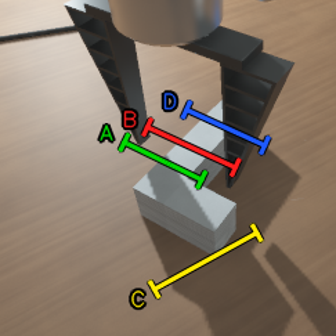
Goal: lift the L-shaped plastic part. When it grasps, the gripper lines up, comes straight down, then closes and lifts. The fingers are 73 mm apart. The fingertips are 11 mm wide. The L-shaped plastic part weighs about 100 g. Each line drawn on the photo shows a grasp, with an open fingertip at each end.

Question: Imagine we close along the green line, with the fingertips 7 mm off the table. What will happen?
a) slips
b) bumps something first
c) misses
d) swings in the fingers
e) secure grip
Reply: b
